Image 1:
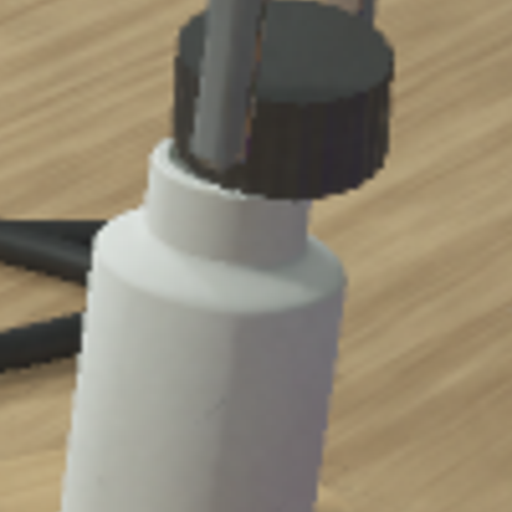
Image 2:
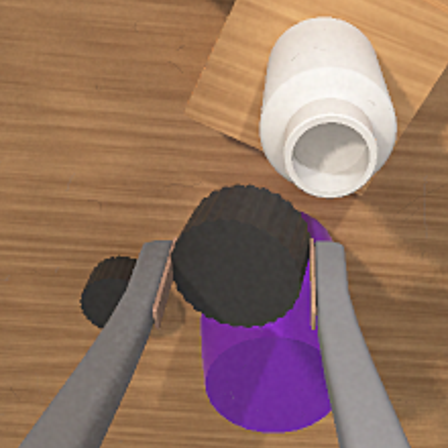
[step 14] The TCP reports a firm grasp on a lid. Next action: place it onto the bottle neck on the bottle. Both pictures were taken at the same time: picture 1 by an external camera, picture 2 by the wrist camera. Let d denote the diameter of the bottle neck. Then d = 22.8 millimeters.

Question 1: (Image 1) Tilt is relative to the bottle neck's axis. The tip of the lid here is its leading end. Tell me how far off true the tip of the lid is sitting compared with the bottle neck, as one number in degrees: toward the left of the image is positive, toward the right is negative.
-4°

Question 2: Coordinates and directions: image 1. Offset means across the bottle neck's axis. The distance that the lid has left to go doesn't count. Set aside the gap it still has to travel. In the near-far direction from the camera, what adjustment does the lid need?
Move it farther from the camera.

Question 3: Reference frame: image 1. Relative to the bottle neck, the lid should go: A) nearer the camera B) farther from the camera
B

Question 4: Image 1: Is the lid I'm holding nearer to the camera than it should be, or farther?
It's nearer than it should be.

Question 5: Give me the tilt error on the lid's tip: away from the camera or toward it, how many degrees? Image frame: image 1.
Away from the camera, 9°

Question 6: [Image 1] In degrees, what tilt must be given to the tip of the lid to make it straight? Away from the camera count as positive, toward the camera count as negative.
-9°

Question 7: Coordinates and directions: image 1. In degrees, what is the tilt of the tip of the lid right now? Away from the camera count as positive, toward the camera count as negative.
+9°

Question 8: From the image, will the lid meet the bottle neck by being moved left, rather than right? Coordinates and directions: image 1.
Yes

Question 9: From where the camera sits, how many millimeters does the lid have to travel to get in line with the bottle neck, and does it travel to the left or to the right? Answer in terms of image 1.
5.8 mm, to the left
